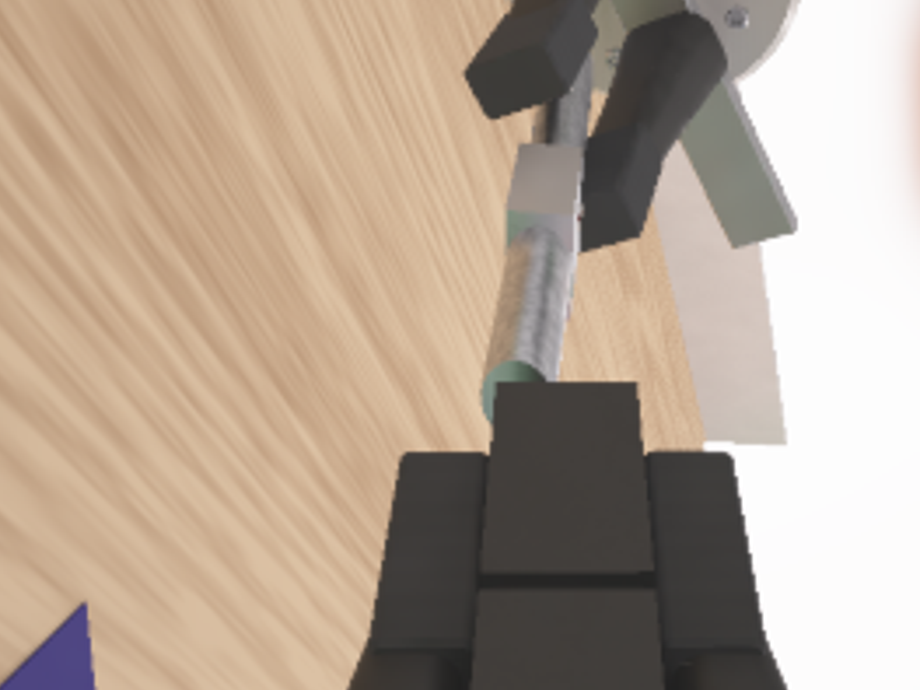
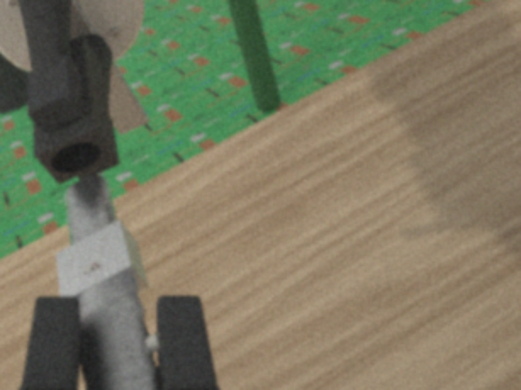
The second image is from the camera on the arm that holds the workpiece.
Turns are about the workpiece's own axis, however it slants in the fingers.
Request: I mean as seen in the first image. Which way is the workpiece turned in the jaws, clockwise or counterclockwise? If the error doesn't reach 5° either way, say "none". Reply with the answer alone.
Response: Clockwise
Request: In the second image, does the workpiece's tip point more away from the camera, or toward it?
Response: Away
